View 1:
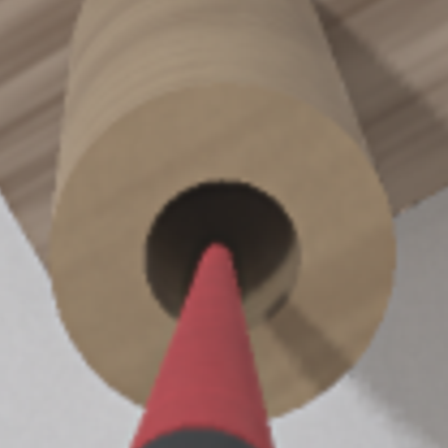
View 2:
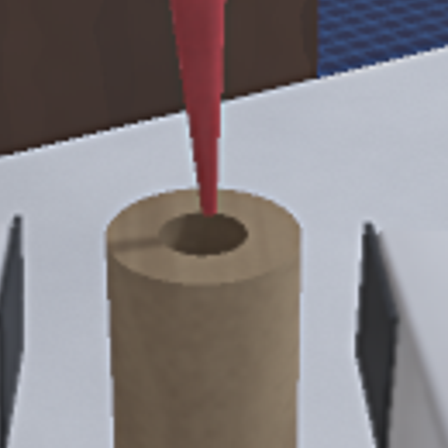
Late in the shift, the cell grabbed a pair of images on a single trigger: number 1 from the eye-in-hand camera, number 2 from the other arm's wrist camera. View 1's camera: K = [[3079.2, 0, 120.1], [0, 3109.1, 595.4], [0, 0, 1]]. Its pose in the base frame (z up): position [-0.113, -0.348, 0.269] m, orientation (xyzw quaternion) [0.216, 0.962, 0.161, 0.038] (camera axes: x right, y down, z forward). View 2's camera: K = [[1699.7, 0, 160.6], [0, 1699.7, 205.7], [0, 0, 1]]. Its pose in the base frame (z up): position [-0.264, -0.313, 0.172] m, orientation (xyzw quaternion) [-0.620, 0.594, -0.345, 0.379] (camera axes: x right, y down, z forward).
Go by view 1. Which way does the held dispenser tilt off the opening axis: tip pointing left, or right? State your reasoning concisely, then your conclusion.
Tip at x=217, y=259
30 mm back along its center line: x=205, y=425
If it were straight, that would be at x=232, y=387
The difference has a component of 26.6 px left
At about 18.95 px/mm, that's 26.6 / 18.95 = 1.4 mm
Its tail end leans asin(1.4 / 30) = 3° that way, so its tip points right
So: Right

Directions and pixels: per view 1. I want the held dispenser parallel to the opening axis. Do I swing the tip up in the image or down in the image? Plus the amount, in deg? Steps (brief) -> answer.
Tip at x=217, y=259
30 mm back along its center line: x=205, y=425
If it were straight, that would be at x=232, y=387
The difference has a component of 38.9 px down in the image
At about 18.46 px/mm, that's 38.9 / 18.46 = 2.1 mm
Its tail end leans asin(2.1 / 30) = 4° that way, so its tip points up in the image
So: 4° down

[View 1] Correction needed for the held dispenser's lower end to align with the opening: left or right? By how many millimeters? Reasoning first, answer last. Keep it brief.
Tip at x=217, y=259, opening at x=222, y=258
Gap along the axis ≈ 2.7 mm
Pushed straight in, it lands at x=215, y=249
Its miss has a component of 6.5 px left
Scale that way ≈ 15.94 px/mm
Offset = 6.5 / 15.94 = 0.4 mm
So: 0.4 mm right

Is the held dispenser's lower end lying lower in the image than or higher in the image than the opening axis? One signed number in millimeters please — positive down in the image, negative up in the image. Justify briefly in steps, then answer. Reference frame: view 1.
Tip at x=217, y=259, opening at x=222, y=258
Gap along the axis ≈ 2.7 mm
Pushed straight in, it lands at x=215, y=249
Its miss has a component of 8.7 px up in the image
Scale that way ≈ 15.8 px/mm
Offset = 8.7 / 15.8 = 0.6 mm
So: -0.6

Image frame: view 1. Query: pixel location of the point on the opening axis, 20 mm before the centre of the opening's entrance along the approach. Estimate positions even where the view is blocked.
x=232, y=337

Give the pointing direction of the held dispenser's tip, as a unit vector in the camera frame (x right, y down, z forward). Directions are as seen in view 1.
[0.05, -0.39, 0.92]

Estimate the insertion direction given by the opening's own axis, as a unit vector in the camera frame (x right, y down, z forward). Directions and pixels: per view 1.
[0.00, -0.33, 0.95]

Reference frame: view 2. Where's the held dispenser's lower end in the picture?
x=209, y=211

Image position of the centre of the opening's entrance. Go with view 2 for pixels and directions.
x=203, y=233

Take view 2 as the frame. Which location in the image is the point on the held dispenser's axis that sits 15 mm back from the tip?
x=202, y=84

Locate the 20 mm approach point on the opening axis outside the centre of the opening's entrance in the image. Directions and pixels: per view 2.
x=201, y=68

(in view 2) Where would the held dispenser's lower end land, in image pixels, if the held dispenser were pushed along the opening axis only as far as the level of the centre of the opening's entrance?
x=209, y=233

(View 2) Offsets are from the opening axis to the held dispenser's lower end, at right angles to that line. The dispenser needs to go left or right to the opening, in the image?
Left

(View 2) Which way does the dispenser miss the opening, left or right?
right
